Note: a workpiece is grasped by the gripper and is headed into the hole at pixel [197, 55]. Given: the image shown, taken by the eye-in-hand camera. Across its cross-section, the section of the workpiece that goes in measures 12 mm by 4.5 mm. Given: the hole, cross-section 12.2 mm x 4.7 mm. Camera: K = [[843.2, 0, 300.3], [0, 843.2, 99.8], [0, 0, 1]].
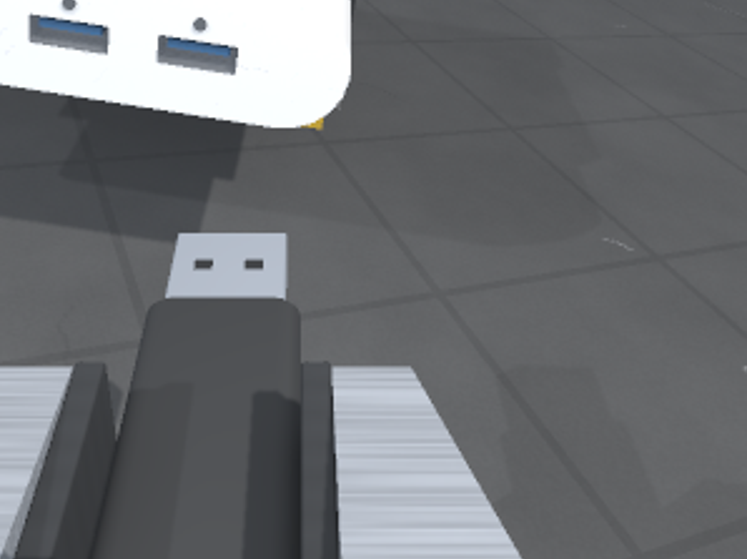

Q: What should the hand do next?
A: Swing the workpiece's rear end 3.0° left, pivoting on its tip. Twist it 8.7° clockwise, as seen from its rear end. Shift the workpiece 11 mm left and 2 mm to the near side. Then guide it straight in.
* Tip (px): (233, 247)
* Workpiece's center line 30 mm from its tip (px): (206, 479)
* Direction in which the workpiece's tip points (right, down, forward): [0.00, -0.47, 0.88]
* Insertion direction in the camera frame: [0.05, -0.45, 0.89]
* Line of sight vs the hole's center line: 25.8°
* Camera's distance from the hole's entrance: 12.9 cm
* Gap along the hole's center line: 40 mm
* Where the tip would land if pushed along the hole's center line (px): (265, 90)
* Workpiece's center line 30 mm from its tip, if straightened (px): (187, 474)
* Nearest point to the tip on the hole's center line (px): (138, 203)
